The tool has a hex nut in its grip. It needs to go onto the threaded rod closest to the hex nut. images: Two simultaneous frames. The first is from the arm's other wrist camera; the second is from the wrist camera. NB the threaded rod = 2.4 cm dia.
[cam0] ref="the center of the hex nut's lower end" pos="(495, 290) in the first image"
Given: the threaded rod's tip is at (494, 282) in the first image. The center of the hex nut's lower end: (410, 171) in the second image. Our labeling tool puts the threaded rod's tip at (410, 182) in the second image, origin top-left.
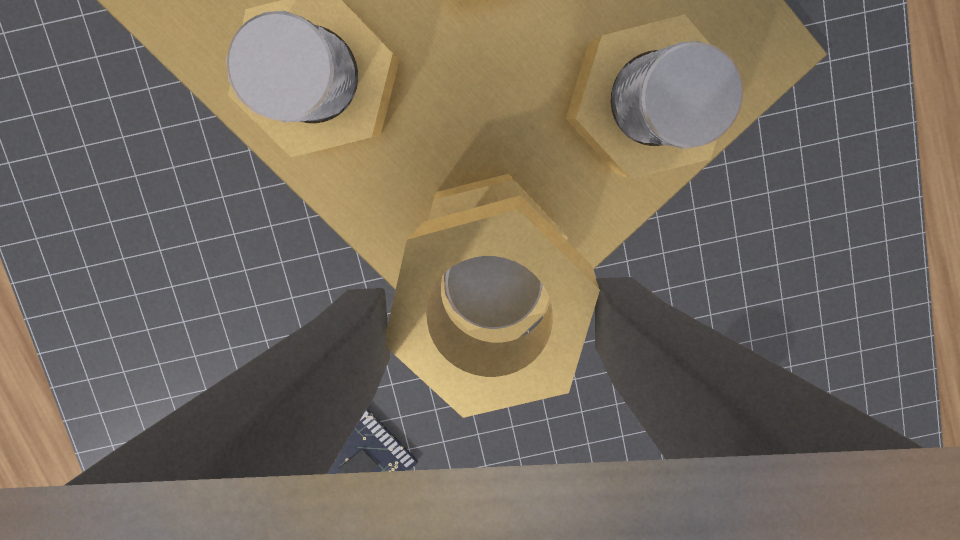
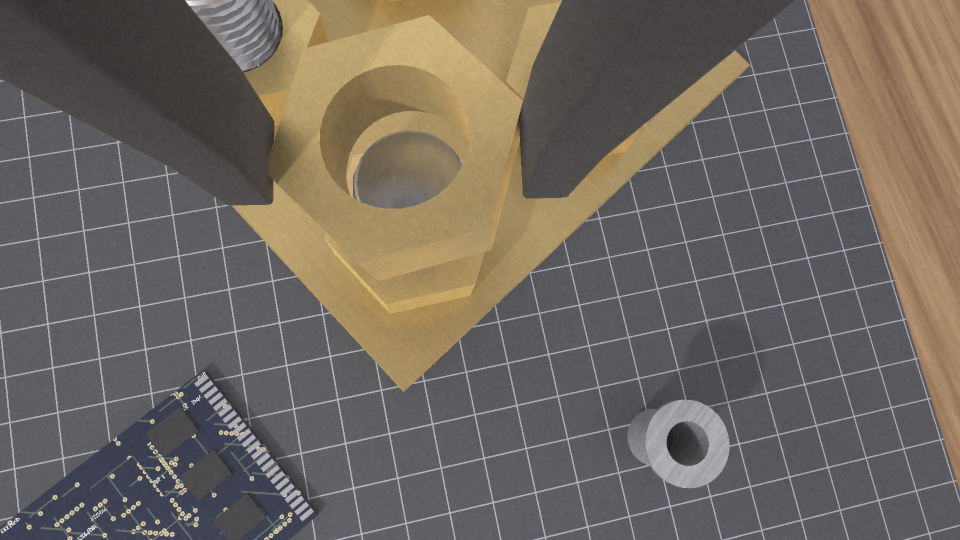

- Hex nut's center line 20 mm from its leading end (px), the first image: (489, 317)
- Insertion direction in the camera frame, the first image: [-0.03, -0.21, 0.98]
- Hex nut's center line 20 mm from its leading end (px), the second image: (394, 136)
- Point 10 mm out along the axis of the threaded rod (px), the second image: (409, 166)
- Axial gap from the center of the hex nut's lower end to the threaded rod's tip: 7 mm
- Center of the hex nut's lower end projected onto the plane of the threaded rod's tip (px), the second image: (410, 182)
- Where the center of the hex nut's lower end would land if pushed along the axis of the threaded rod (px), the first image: (494, 282)
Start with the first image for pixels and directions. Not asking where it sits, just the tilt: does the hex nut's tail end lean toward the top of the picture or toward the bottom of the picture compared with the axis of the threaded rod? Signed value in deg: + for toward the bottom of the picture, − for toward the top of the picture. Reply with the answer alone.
+1
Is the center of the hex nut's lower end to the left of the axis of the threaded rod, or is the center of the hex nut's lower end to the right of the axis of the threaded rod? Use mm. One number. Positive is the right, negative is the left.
0
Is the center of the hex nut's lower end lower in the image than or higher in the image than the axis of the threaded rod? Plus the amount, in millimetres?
0 mm
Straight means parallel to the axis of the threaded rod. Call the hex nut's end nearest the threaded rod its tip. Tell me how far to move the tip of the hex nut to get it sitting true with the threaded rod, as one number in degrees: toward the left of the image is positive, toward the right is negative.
6°
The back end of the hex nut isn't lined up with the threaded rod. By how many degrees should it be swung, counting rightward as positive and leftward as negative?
+6°
